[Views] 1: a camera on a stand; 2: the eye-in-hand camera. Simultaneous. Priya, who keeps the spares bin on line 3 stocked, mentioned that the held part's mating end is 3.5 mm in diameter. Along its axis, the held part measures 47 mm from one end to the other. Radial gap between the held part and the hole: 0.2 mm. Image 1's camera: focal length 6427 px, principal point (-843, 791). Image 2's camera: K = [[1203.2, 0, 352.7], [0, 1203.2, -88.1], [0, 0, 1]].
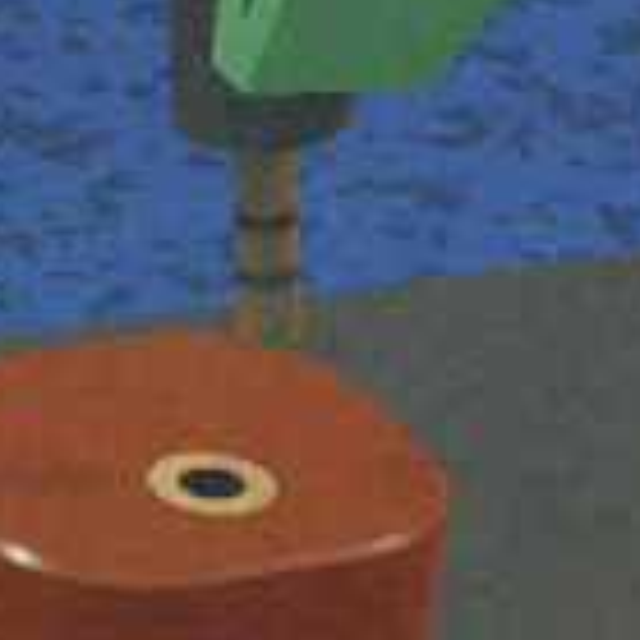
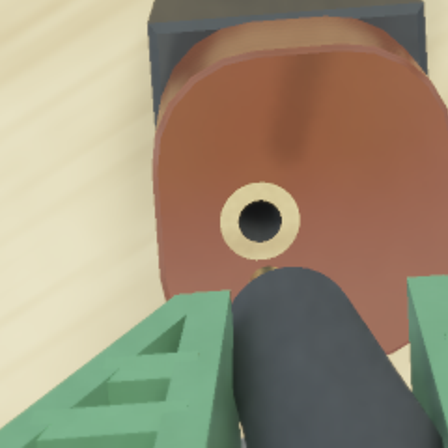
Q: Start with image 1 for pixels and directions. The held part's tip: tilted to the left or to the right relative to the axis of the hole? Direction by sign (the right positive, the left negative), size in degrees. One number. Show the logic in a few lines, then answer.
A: Tip at (269, 343)
10 mm back along its center line: (264, 182)
If it were straight, that would be at (291, 183)
The difference has a component of 26.7 px to the left
At about 18.24 px/mm, that's 26.7 / 18.24 = 1.5 mm
Its tail end leans asin(1.5 / 10) = 9° that way, so its tip points to the right
So: 9

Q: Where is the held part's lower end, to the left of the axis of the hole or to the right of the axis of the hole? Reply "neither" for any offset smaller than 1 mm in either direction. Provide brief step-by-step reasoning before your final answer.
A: Tip at (269, 343), hole at (211, 483)
Gap along the axis ≈ 8.5 mm
Pushed straight in, it lands at (251, 476)
Its miss has a component of 38.7 px to the right
Scale that way ≈ 17.78 px/mm
Offset = 38.7 / 17.78 = 2.2 mm
So: Right
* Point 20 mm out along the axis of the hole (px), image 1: (253, 165)
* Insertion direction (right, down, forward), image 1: [-0.03, 0.85, 0.52]
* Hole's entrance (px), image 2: (260, 221)
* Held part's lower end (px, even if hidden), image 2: (267, 285)
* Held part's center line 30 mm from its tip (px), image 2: (326, 415)
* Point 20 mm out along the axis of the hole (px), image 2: (270, 311)
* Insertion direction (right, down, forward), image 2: [-0.12, -0.08, 0.99]
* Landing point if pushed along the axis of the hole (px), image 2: (263, 249)
